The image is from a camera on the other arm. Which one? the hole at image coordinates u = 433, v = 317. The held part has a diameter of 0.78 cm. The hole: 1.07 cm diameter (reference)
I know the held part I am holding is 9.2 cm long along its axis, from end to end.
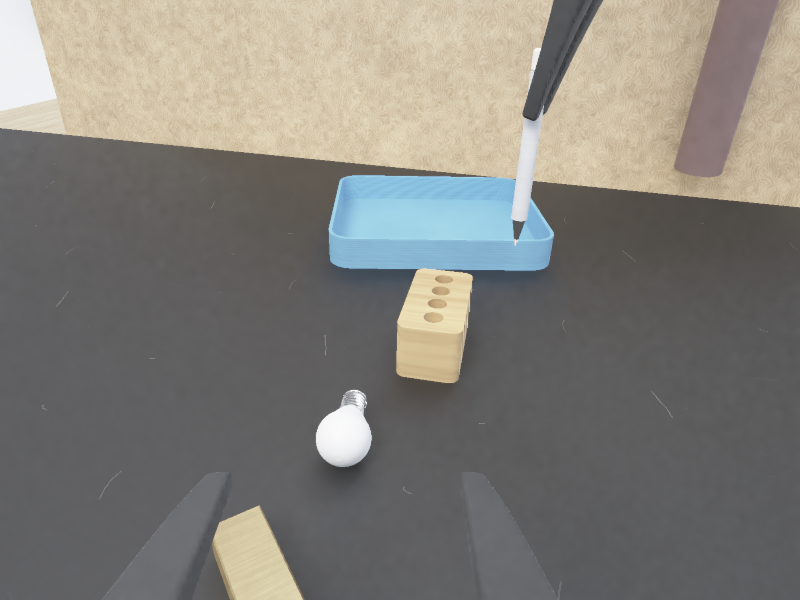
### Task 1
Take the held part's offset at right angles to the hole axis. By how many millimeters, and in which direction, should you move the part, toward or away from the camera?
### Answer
15 mm toward the camera
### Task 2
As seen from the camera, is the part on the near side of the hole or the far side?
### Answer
far
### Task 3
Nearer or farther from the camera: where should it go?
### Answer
nearer
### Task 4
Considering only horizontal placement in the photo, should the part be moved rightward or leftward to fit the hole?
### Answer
It should be moved leftward.
